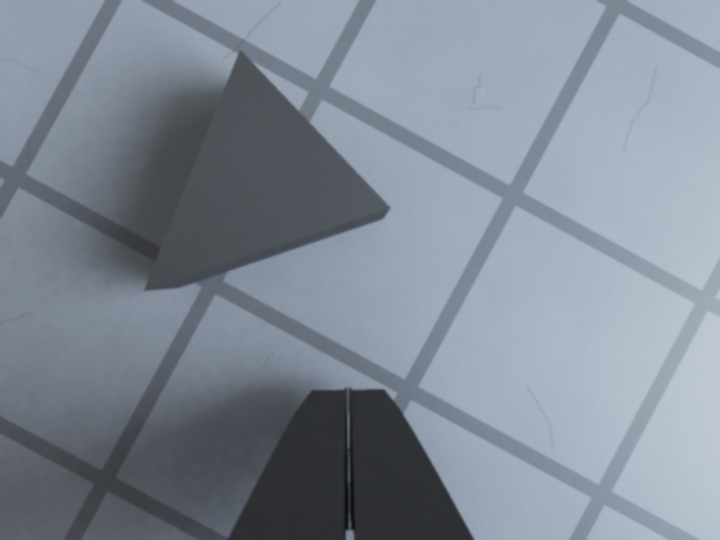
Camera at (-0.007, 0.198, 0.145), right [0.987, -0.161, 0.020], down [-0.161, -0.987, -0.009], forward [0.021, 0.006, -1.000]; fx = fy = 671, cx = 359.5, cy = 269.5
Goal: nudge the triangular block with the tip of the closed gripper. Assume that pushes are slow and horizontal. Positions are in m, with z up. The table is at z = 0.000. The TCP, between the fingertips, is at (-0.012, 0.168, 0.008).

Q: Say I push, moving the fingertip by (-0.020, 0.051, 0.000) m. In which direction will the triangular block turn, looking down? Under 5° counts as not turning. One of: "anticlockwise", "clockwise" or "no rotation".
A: clockwise

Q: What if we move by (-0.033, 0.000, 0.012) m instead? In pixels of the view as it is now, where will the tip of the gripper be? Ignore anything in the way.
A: (175, 466)

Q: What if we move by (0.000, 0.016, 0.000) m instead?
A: (335, 345)
